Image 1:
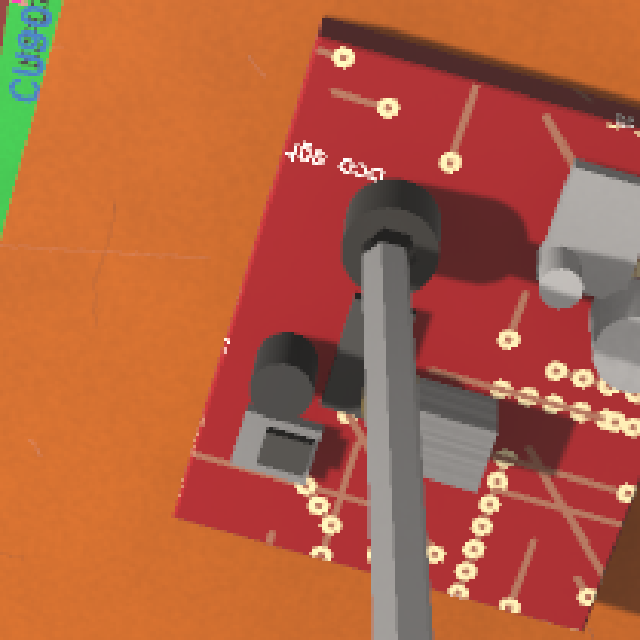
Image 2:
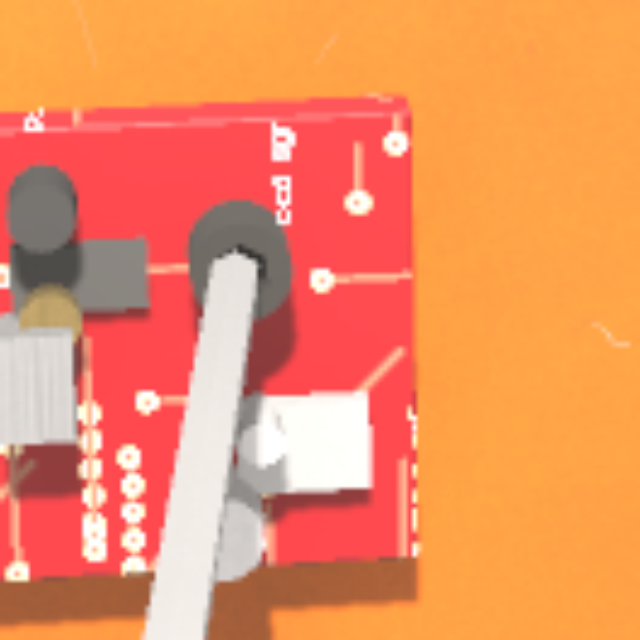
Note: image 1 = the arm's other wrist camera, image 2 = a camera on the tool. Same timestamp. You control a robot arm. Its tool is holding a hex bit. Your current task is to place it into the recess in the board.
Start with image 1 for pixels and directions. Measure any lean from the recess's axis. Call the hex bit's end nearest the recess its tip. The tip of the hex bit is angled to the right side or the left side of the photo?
It is angled to the left side.
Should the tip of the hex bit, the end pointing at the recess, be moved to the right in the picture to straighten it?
Yes
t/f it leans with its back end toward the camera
false
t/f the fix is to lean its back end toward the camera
true
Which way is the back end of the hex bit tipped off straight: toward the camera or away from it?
The back end is tipped away from the camera.
